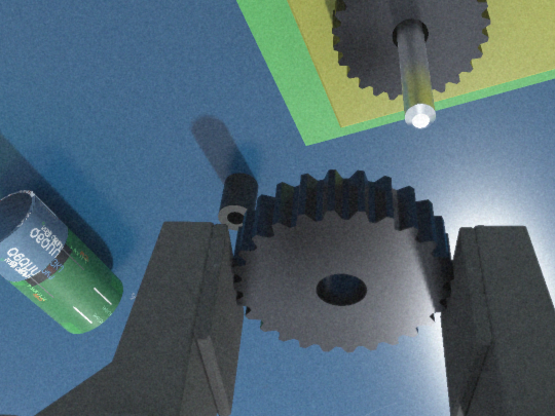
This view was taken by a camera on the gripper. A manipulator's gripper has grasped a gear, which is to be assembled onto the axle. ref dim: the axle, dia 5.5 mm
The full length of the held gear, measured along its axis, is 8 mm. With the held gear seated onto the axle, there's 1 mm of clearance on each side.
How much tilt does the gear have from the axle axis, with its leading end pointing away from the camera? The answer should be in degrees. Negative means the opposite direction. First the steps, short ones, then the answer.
If it were straight, the gear would be seen about 48° from end-on
It's seen about 48° from end-on
Its rear end leans 48 - 48 = 0°
=> 0
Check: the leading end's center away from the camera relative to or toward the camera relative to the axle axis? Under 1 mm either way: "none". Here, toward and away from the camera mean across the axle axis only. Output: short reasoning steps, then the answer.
Leading end at (341, 249), axle at (420, 120)
Gap along the axis ≈ 27.0 mm
Pushed straight on, it lands at (343, 140)
Its miss has a component of 14.3 px away from the camera
Scale that way ≈ 4.45 px/mm
Offset = 14.3 / 4.45 = 3.2 mm
=> Away
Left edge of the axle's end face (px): (412, 121)
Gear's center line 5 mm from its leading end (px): (341, 274)
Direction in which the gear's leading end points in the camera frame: [0.04, -0.73, 0.69]
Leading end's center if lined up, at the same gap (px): (434, 230)
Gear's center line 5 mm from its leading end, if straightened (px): (341, 274)
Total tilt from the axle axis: 0 deg
